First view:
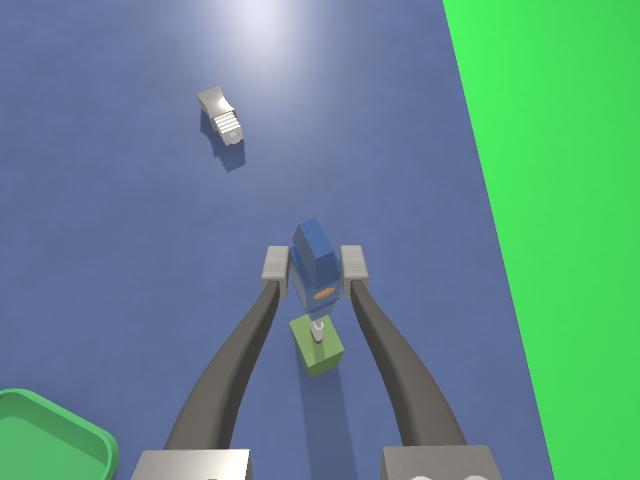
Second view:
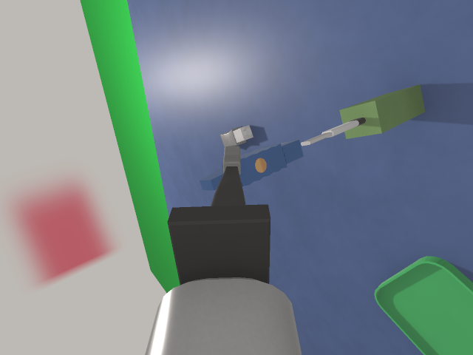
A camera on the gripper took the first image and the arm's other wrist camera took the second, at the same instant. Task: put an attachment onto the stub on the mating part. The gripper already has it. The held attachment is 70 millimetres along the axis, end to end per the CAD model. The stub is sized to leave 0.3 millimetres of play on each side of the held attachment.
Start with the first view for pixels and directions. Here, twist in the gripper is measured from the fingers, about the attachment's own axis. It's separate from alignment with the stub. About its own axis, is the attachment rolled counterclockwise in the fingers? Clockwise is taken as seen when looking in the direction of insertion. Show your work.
Across its leading end, its midline runs from (303, 305) to (326, 295)
Square in the fingers, that would run from (302, 300) to (327, 300)
So it's rolled about 24° counterclockwise
Answer: yes
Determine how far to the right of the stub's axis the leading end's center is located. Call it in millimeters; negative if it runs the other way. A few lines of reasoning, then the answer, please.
Leading end at (315, 300), stub at (317, 309)
Gap along the axis ≈ 12.8 mm
Pushed straight on, it lands at (315, 307)
Its miss has a component of 2.1 px left
Scale that way ≈ 2.0 px/mm
Offset = 2.1 / 2.0 = 1.0 mm
Answer: -1.0
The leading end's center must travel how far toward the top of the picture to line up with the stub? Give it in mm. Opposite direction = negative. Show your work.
Leading end at (315, 300), stub at (317, 309)
Gap along the axis ≈ 12.8 mm
Pushed straight on, it lands at (315, 307)
Its miss has a component of 1.9 px toward the top of the picture
Scale that way ≈ 1.96 px/mm
Offset = 1.9 / 1.96 = 1.0 mm
Answer: -1.0
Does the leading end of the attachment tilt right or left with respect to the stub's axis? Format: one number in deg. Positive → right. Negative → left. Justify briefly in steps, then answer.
Leading end at (315, 300)
50 mm back along its center line: (315, 261)
If it were straight, that would be at (315, 260)
The difference has a component of 0.3 px right
At about 2.84 px/mm, that's 0.3 / 2.84 = 0.1 mm
Its rear end leans asin(0.1 / 50) = 0° that way
Answer: 0
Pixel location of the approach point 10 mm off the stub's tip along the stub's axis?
(317, 303)
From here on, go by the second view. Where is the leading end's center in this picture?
(292, 149)
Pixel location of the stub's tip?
(305, 143)
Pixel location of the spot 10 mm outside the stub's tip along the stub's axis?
(295, 147)
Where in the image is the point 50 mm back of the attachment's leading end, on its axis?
(234, 173)
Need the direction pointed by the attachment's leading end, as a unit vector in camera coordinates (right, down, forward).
[0.77, -0.33, 0.54]
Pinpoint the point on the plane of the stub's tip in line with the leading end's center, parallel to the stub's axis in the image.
(304, 144)
